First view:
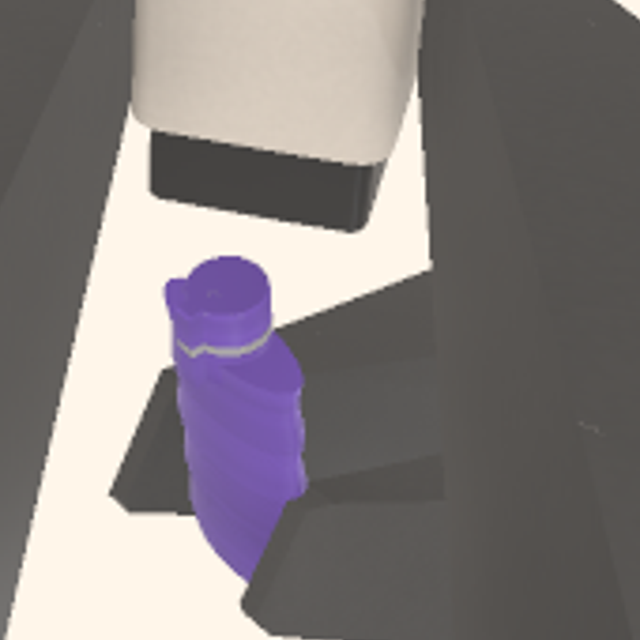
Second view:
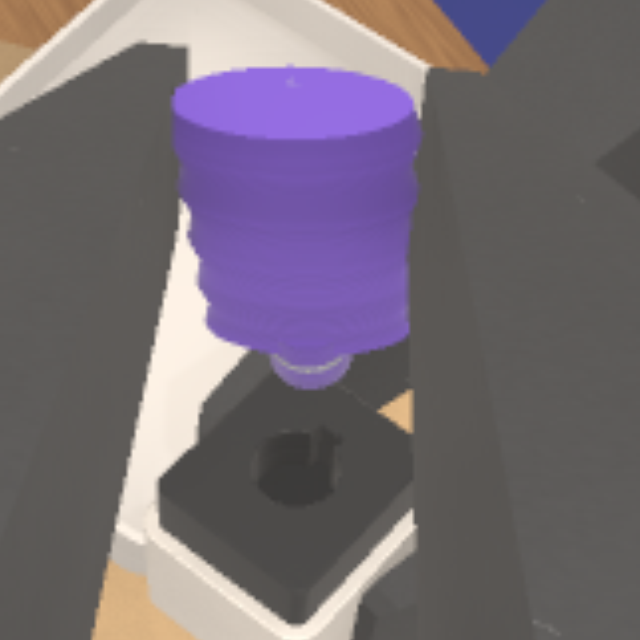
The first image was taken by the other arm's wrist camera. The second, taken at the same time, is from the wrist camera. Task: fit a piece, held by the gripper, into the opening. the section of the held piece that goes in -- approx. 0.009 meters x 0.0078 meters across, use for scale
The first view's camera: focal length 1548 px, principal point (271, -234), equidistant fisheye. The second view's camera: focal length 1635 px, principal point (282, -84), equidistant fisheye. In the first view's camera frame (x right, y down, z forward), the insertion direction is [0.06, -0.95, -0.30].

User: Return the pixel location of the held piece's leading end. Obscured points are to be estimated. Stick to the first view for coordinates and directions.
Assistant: (226, 284)

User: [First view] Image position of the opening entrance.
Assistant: (280, 155)

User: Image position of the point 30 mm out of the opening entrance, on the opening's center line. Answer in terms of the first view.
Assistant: (261, 410)

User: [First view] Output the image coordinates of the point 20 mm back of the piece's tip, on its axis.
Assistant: (238, 422)

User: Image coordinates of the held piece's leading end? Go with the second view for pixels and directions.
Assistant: (311, 352)

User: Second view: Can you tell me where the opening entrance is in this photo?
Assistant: (295, 467)

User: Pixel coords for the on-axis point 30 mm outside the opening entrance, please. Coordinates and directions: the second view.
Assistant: (310, 284)

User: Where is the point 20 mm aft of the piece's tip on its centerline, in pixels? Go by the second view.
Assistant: (303, 255)

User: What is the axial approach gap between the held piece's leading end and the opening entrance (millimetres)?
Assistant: 11.3

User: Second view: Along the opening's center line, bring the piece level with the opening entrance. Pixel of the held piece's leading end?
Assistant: (305, 416)

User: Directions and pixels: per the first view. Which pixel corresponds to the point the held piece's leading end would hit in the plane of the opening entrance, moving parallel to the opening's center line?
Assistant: (232, 179)

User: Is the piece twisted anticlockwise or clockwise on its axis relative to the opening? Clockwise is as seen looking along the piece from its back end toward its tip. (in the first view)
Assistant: anticlockwise

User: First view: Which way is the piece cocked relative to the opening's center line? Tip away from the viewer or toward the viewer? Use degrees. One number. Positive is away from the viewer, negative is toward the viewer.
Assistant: -10

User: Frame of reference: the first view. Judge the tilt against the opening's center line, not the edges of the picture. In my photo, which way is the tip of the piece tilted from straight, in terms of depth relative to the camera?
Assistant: Toward the camera

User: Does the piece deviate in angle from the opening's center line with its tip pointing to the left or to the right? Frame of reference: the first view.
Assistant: left

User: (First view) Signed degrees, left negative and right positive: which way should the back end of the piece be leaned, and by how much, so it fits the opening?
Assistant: -5°

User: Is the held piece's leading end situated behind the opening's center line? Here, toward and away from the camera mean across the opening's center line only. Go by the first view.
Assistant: no
